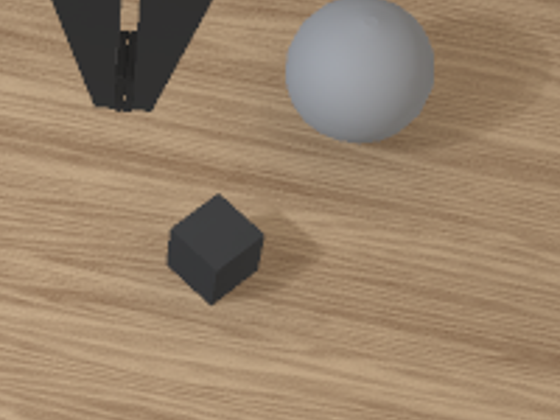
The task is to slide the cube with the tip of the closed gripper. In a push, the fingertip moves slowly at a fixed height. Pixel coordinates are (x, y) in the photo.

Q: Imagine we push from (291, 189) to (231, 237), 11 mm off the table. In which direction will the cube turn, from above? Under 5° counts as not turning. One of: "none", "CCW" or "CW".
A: none
